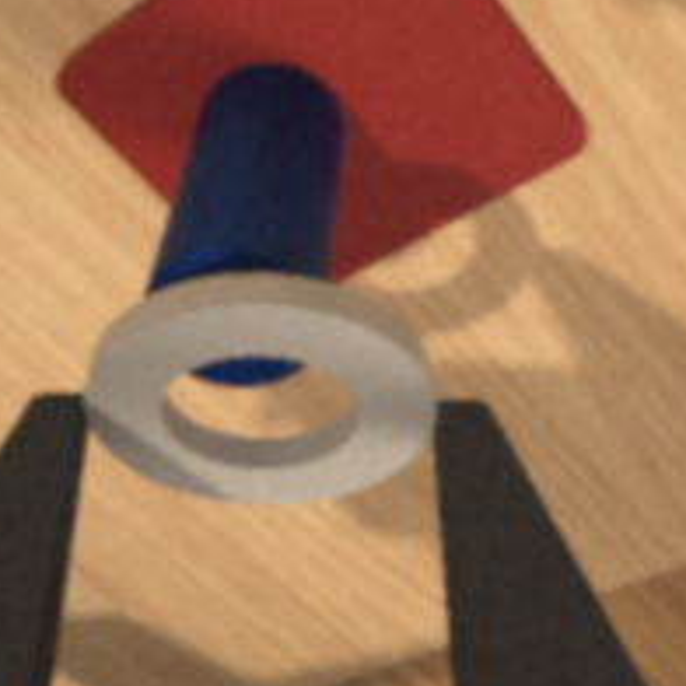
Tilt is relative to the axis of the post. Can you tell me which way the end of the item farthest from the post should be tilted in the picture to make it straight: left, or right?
Left

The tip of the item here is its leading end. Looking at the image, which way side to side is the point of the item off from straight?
Left

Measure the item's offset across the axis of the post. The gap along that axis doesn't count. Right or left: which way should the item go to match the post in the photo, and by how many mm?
Left, 5.1 mm

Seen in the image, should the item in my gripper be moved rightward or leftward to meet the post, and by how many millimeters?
Leftward, 5.1 mm

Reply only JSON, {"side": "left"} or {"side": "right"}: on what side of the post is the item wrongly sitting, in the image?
{"side": "right"}

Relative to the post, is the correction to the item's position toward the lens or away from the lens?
Toward the lens

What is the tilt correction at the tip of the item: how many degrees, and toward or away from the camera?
8° away from the camera
